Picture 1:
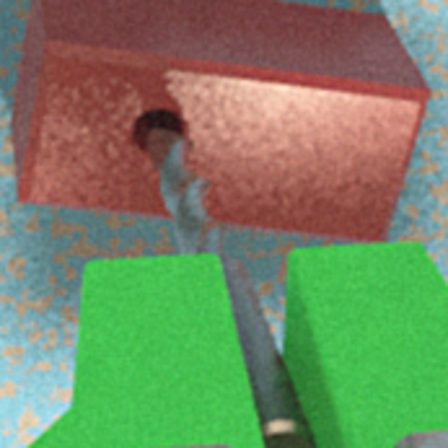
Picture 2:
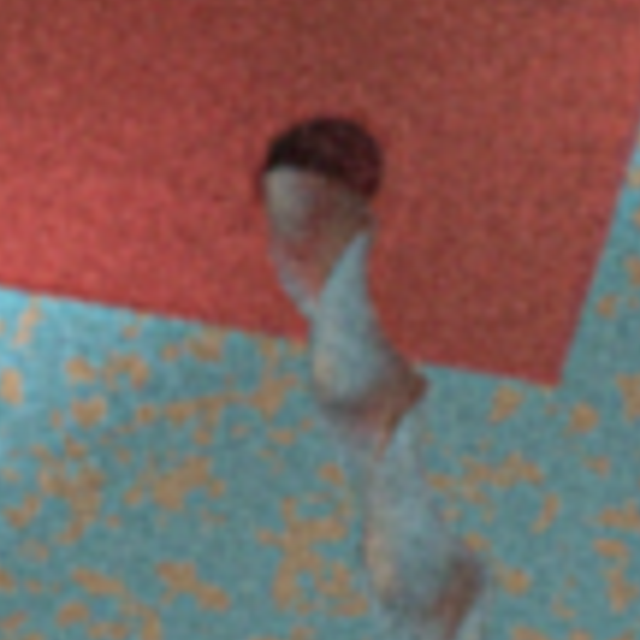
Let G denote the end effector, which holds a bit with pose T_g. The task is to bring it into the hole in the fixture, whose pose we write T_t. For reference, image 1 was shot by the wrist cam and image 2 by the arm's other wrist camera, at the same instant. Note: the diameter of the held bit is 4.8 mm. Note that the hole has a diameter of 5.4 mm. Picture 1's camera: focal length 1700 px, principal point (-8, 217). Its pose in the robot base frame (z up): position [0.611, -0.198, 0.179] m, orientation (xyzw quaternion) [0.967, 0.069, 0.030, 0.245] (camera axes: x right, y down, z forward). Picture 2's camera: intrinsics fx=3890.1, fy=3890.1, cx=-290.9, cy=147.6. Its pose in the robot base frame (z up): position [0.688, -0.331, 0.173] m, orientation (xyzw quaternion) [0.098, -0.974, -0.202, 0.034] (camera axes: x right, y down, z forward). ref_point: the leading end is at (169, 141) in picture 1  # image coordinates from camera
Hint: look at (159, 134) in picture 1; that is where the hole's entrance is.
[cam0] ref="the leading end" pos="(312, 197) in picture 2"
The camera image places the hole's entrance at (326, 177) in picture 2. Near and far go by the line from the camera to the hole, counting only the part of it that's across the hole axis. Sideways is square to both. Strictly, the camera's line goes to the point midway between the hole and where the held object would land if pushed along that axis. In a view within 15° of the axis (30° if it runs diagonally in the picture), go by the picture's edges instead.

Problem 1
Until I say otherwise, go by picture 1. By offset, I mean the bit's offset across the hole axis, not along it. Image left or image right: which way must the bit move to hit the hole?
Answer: Image left
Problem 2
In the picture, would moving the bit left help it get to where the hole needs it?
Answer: Yes
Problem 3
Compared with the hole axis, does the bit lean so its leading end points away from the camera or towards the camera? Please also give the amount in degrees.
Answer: 8° away
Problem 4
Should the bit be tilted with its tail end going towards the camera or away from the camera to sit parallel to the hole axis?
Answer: away
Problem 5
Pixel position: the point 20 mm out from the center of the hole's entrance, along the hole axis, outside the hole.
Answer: (182, 227)
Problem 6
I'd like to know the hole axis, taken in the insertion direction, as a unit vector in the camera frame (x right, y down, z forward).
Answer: [-0.02, -0.48, 0.88]
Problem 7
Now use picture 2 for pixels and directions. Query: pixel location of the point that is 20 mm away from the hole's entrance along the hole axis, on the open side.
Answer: (415, 388)
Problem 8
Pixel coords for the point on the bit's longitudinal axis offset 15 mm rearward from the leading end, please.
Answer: (374, 400)
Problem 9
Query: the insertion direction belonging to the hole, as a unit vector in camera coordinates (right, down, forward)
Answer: [-0.03, -0.40, 0.92]
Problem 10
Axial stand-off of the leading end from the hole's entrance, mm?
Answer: 1.9 mm
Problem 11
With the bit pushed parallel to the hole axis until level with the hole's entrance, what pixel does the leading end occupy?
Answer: (305, 178)
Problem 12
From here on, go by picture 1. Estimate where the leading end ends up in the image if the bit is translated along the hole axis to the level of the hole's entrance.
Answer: (167, 133)
